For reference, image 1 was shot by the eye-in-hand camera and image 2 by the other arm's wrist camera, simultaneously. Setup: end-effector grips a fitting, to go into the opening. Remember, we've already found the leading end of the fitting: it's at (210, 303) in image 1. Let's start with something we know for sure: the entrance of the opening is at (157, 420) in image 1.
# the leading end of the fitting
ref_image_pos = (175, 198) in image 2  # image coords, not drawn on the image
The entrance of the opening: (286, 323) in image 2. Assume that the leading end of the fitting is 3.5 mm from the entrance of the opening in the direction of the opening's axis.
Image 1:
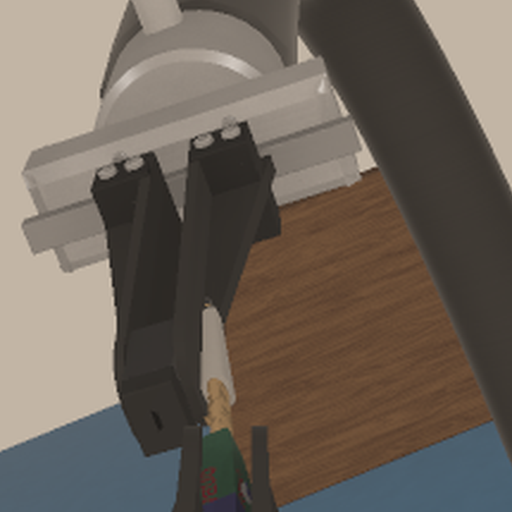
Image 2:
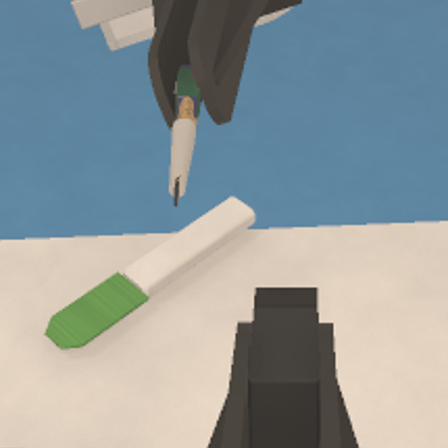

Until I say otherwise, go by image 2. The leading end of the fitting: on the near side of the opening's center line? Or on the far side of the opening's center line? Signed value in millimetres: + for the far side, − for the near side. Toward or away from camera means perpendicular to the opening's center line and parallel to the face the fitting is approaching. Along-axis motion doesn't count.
-19.7
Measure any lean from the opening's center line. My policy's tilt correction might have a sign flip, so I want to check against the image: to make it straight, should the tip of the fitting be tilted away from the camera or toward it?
The tip should be tilted away from the camera.
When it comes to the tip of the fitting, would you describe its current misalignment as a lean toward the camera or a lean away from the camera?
Toward
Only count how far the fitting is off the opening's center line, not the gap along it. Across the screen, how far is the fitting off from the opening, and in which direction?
21.9 mm to the left
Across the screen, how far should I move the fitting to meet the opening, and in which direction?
21.9 mm to the right
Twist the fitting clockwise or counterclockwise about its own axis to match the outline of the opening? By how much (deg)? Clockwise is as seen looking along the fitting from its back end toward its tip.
4.2° clockwise
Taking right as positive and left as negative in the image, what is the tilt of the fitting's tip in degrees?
3.3°
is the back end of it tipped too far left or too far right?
left
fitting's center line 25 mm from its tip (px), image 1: (216, 376)
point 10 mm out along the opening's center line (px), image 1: (153, 450)
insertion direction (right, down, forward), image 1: [0.04, -0.30, 0.95]
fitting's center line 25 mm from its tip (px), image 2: (182, 143)
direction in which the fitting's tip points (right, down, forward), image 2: [0.04, 0.26, -0.96]
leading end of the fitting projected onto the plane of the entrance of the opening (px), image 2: (173, 207)
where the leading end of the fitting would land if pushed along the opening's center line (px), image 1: (211, 294)
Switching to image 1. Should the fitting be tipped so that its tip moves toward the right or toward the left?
Its tip should move toward the right.
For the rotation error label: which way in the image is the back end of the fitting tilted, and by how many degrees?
Right, 4.0°
